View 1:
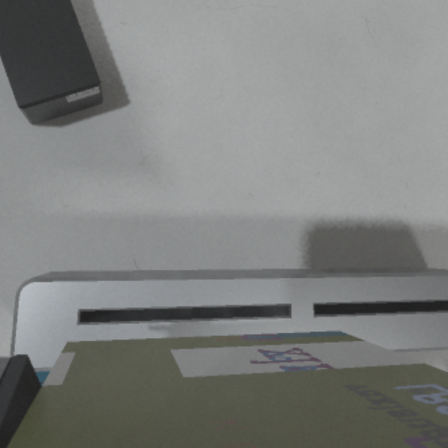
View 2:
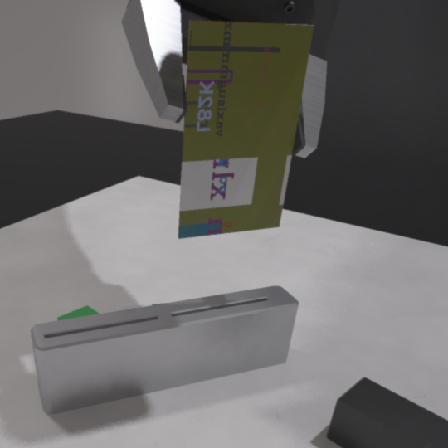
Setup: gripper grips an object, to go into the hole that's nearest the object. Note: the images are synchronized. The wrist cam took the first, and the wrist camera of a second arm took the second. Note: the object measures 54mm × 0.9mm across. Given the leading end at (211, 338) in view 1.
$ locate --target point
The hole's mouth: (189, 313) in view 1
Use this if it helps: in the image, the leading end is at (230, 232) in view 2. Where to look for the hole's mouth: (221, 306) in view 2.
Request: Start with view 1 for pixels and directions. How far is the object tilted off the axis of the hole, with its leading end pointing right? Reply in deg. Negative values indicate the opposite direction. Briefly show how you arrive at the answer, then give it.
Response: Leading end at (211, 338)
50 mm back along its center line: (279, 405)
If it were straight, that would be at (279, 405)
The difference has a component of 0.3 px left
At about 8.51 px/mm, that's 0.3 / 8.51 = 0.0 mm
Its rear end leans asin(0.0 / 50) = 0° that way
Final answer: 0
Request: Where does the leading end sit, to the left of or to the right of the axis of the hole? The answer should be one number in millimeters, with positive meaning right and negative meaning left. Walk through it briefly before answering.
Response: Leading end at (211, 338), hole at (189, 313)
Gap along the axis ≈ 41.0 mm
Pushed straight in, it lands at (187, 314)
Its miss has a component of 1.9 px left
Scale that way ≈ 3.75 px/mm
Offset = 1.9 / 3.75 = 0.5 mm
Final answer: -0.5
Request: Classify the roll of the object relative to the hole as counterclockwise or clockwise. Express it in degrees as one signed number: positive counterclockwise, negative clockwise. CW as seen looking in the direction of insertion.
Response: 0
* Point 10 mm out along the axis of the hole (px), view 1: (194, 318)
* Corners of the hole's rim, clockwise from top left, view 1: (80, 311), (290, 305), (290, 316), (79, 323)
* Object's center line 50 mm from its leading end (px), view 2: (243, 122)
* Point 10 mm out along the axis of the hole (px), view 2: (223, 289)
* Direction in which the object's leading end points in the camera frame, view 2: [-0.04, 0.84, 0.54]
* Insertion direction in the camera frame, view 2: [-0.04, 0.84, 0.54]
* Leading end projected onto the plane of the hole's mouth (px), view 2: (222, 305)
